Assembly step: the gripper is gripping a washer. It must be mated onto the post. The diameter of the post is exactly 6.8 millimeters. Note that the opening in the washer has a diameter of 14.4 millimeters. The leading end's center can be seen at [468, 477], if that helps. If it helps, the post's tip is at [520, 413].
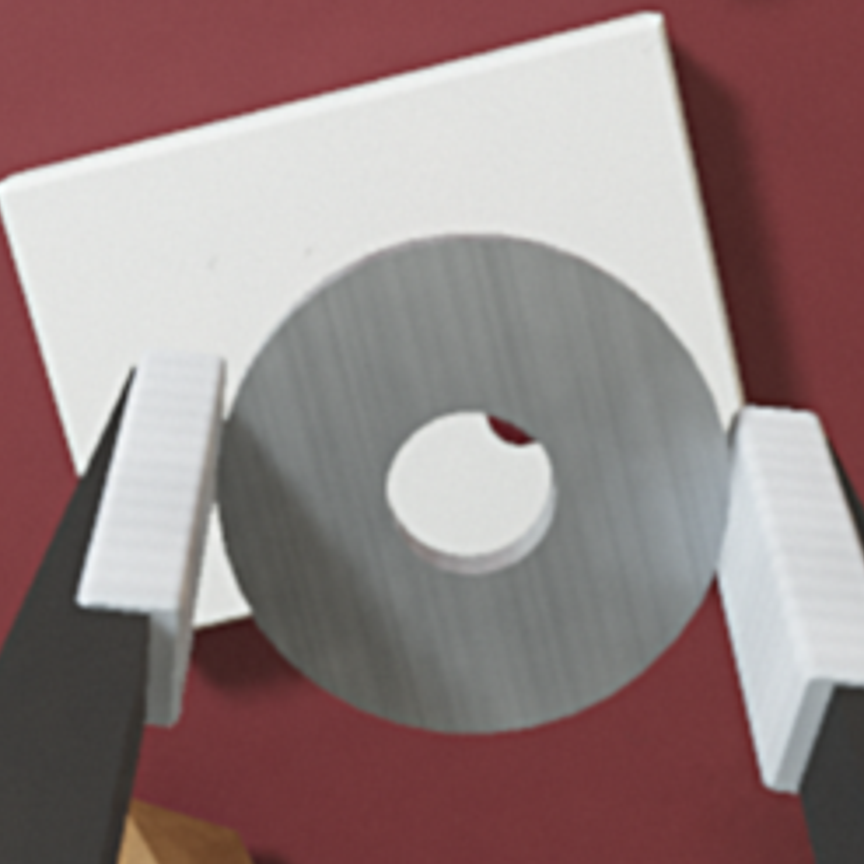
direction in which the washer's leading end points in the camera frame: [0.04, -0.20, 0.98]
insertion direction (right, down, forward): [0.04, -0.20, 0.98]
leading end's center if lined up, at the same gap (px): [533, 447]
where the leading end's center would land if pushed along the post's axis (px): [459, 440]
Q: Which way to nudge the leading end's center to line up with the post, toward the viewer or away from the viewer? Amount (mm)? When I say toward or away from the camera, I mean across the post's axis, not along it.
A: 1 mm toward
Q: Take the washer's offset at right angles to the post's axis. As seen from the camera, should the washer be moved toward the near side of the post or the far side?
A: near
